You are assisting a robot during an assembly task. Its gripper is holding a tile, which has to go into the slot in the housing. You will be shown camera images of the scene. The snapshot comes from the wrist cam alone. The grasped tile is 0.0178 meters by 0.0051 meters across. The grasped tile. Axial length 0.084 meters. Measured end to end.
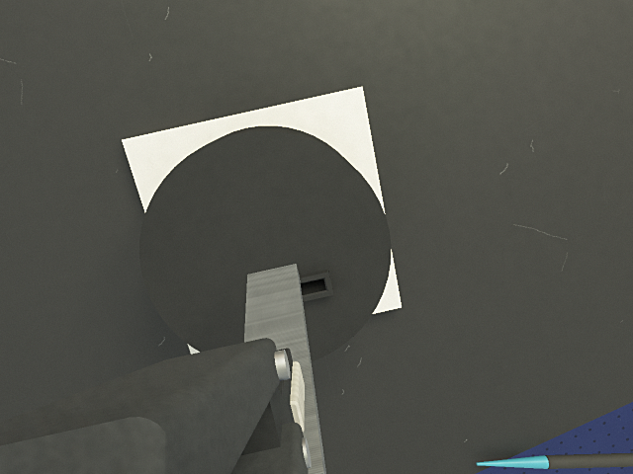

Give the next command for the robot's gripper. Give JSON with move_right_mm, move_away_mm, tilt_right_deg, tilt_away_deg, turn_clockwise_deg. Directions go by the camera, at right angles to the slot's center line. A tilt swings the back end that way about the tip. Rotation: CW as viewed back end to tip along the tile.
{"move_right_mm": 12.4, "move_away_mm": 20.4, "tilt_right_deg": -2, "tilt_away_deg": -11, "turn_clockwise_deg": 0}
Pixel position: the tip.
(273, 274)
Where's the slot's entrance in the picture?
(305, 289)
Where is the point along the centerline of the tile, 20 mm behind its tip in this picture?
(274, 306)
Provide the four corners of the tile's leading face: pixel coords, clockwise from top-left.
(247, 274), (296, 263), (299, 275), (251, 285)
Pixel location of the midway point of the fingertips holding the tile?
(274, 418)
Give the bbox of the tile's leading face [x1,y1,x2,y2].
[247, 263, 299, 285]
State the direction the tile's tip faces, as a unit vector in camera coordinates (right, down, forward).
[-0.10, -0.45, 0.89]
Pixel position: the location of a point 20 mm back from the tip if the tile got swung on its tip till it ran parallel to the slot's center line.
(271, 296)
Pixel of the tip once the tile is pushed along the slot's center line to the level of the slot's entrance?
(275, 246)
